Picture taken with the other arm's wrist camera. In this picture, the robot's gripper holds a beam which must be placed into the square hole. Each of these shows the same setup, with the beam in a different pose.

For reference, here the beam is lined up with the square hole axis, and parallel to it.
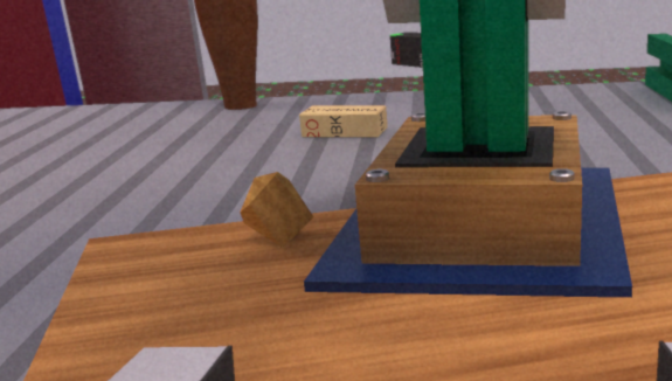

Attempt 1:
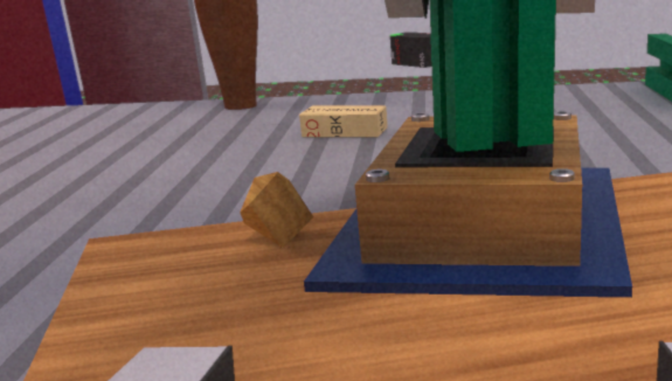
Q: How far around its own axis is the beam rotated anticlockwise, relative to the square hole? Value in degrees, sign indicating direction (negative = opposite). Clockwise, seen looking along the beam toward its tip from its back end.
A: 21.1

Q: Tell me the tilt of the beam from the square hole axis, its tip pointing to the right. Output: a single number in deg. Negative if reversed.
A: -0.7

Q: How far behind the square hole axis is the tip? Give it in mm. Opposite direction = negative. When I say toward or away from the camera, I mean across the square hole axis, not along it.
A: -6.1

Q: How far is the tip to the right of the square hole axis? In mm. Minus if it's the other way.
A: 3.5

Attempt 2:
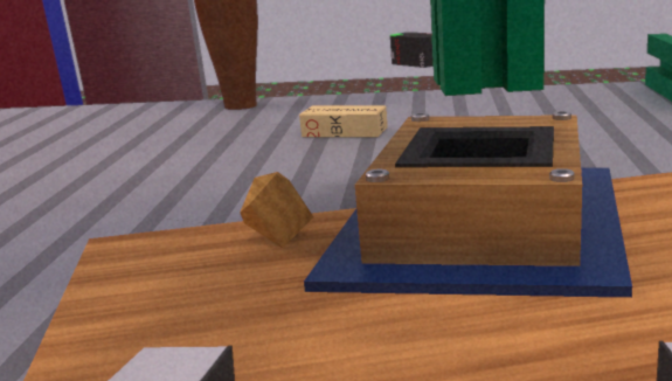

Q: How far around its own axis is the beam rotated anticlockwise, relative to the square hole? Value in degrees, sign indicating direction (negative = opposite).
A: 14.8

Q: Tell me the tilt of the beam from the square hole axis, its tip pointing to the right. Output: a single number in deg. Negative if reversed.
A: 0.0

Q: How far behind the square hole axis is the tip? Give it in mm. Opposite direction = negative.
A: 1.9

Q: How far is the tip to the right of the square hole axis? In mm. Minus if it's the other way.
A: 2.4

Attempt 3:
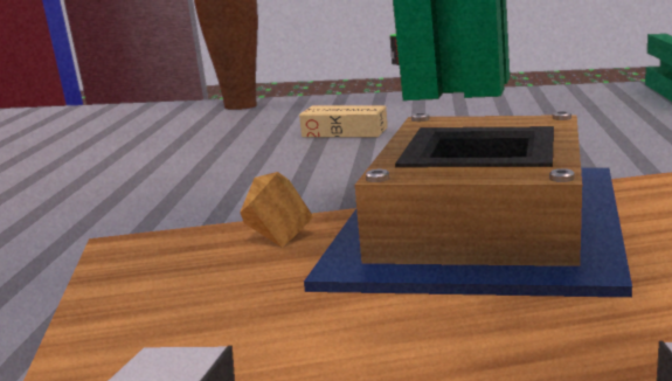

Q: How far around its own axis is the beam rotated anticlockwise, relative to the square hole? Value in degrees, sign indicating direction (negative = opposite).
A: -1.9

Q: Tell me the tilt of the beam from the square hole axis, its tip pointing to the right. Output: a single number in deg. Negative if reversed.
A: 2.2

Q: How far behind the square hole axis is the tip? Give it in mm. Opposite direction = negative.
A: 2.8

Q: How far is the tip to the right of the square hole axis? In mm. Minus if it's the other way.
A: -6.3

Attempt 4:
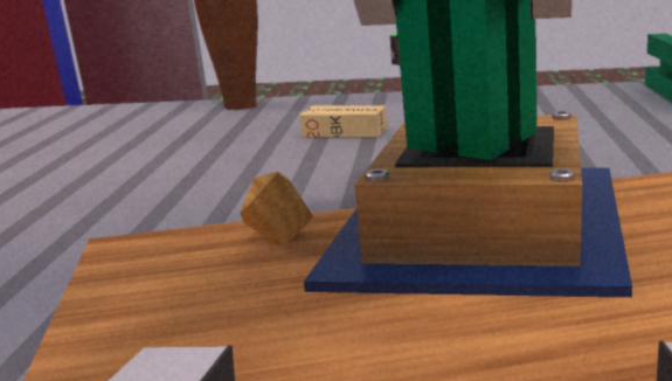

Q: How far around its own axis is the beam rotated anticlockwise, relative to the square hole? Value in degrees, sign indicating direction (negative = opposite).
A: -25.1

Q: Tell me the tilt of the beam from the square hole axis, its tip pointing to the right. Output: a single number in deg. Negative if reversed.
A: 1.1

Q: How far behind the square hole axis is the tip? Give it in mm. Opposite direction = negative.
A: -5.2

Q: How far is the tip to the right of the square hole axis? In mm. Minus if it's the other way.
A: -2.2

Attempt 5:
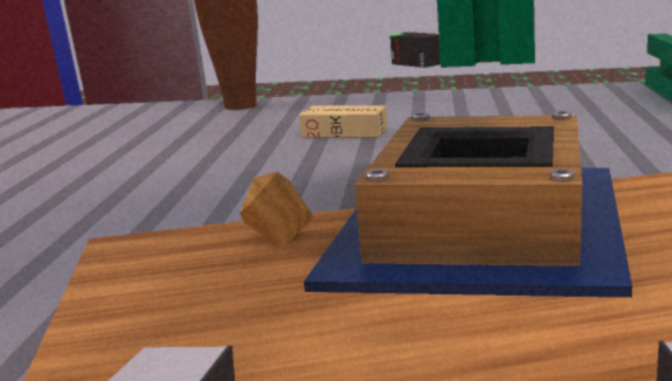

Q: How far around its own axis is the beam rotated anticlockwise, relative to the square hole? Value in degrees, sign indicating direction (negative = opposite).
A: 3.1

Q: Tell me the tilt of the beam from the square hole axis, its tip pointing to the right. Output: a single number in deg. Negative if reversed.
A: 1.1

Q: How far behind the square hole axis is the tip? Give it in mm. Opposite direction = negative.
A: 20.5

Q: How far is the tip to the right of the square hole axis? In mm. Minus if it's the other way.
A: 3.5

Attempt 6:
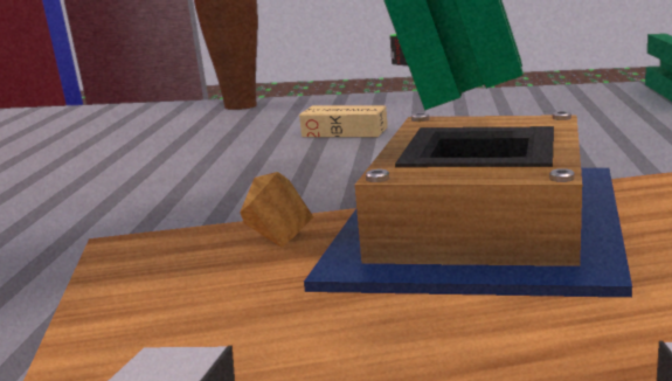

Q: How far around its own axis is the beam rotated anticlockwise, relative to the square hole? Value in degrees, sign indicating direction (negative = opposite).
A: 3.4

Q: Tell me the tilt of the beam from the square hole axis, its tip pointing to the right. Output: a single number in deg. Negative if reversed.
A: 17.9

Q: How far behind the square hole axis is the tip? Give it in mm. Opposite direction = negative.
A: -7.1

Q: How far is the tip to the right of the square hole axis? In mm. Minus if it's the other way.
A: -1.0

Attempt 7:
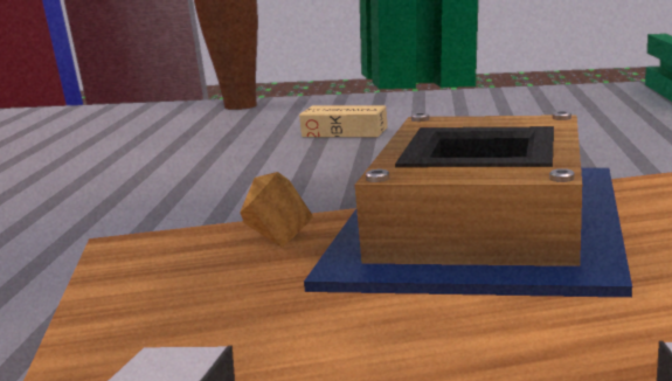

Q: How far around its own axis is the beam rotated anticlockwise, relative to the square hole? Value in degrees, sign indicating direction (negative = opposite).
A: 23.4

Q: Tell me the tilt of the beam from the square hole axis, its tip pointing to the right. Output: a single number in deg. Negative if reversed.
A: -3.3

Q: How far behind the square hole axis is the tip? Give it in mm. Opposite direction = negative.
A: 4.2

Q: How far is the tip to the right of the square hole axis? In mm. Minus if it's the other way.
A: -19.5
